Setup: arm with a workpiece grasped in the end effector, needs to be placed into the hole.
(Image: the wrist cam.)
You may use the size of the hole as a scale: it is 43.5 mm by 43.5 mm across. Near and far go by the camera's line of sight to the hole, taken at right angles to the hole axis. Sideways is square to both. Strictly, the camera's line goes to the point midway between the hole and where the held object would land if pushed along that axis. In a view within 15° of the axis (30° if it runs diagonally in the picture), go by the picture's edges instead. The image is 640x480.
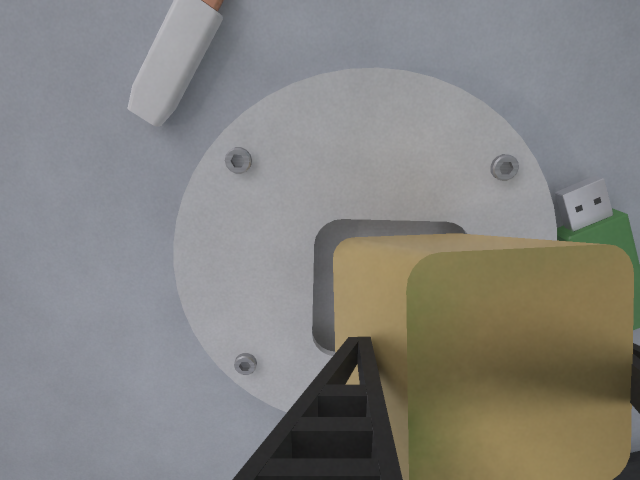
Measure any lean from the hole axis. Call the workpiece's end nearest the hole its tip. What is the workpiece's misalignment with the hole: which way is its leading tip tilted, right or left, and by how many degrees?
Left, 16 degrees

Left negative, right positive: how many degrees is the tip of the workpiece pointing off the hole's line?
-16°

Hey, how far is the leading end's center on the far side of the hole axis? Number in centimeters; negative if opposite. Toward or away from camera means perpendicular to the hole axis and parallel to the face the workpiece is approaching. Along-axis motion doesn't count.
-0.1

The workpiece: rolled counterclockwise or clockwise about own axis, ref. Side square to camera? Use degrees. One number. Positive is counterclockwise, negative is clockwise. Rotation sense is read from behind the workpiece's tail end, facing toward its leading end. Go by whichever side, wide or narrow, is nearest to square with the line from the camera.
30

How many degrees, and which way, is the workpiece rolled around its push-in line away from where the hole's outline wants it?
2° counterclockwise.

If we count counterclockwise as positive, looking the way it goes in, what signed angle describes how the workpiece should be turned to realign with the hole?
-2°

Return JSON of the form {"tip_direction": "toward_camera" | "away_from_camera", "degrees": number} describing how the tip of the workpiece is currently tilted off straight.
{"tip_direction": "away_from_camera", "degrees": 10}

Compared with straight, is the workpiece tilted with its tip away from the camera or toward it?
It's tilted with its tip away from the camera.

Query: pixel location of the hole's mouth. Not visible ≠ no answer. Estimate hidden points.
(388, 292)

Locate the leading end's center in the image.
(407, 310)

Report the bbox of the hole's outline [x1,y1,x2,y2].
[311, 218, 474, 359]

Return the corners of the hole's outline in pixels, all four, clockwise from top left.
(314, 218), (474, 222), (453, 359), (311, 356)

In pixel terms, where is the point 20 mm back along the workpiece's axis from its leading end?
(446, 331)

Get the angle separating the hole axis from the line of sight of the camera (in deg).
27

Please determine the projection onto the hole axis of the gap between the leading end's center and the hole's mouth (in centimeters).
1.5

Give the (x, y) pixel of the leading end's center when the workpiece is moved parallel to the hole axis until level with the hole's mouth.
(397, 285)

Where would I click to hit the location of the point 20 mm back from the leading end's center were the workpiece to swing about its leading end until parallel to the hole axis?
(426, 356)
